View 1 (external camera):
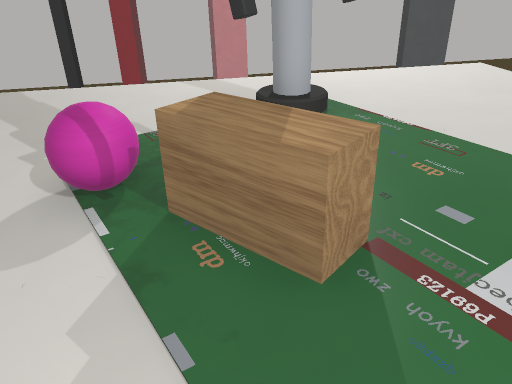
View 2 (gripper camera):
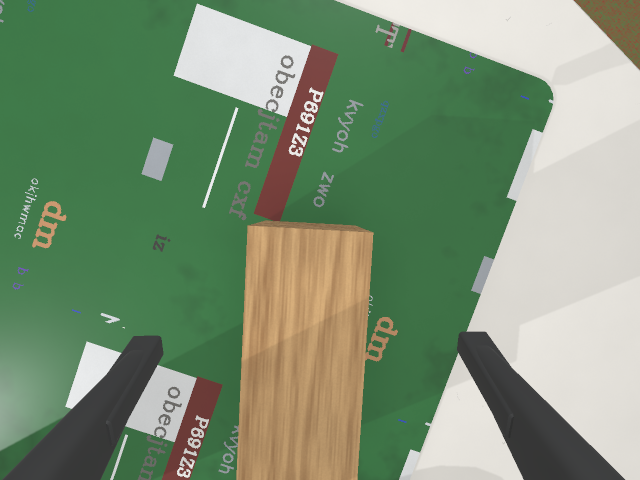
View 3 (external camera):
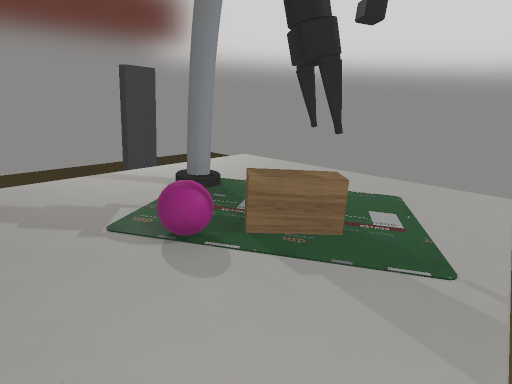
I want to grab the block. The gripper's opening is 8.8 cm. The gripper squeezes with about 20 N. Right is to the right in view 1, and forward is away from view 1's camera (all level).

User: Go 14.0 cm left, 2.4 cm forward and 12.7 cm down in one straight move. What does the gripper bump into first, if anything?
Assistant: The block
